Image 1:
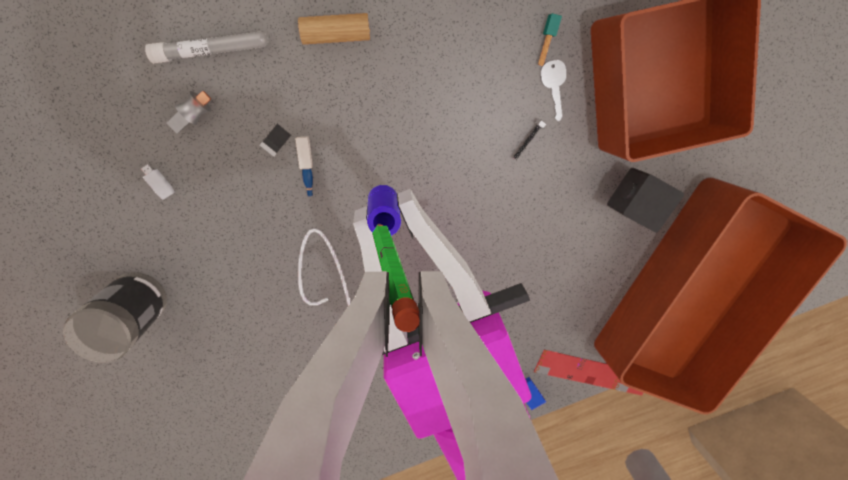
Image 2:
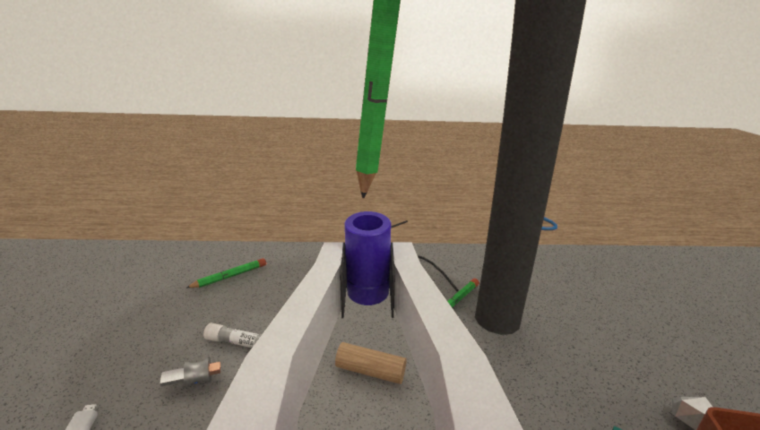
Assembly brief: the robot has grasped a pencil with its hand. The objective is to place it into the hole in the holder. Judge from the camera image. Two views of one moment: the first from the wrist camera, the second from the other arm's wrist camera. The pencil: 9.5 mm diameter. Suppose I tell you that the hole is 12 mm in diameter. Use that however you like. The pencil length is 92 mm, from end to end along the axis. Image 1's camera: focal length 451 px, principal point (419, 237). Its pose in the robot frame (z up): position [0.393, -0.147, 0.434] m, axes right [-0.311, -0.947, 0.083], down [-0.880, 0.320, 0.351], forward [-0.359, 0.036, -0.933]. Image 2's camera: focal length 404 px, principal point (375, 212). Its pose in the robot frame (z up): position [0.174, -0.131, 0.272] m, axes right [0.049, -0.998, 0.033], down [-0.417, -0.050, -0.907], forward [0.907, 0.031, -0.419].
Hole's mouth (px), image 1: (384, 222)
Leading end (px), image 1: (378, 224)
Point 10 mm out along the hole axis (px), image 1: (384, 229)
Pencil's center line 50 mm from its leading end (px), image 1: (391, 267)
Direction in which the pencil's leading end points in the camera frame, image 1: [-0.19, -0.38, 0.90]
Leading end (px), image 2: (363, 197)
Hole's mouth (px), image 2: (367, 222)
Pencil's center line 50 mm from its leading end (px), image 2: (379, 64)
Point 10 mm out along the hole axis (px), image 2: (367, 200)
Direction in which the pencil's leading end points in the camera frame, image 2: [-0.12, 0.87, 0.48]
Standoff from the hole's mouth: 9.2 mm
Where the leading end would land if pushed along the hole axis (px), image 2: (363, 217)
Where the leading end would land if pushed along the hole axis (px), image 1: (378, 217)
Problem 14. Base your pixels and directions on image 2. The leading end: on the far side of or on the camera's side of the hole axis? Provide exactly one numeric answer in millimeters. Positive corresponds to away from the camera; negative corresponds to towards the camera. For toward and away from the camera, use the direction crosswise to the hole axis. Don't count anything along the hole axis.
3.5
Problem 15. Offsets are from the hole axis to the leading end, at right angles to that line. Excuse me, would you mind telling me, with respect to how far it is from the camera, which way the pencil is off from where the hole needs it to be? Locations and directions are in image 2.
Too far from the camera
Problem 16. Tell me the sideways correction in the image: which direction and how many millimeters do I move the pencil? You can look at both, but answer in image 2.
Right, 1.7 mm
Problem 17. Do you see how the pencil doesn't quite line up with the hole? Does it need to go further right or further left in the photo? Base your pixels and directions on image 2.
It needs to go further right.
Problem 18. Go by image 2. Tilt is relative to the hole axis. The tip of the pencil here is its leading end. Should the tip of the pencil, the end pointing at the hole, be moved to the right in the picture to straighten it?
Yes
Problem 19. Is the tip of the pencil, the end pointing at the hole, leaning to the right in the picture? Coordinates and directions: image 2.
No
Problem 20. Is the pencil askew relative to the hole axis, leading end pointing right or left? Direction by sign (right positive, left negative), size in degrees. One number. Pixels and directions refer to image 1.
-6
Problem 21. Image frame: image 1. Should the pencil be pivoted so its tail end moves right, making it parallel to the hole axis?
No
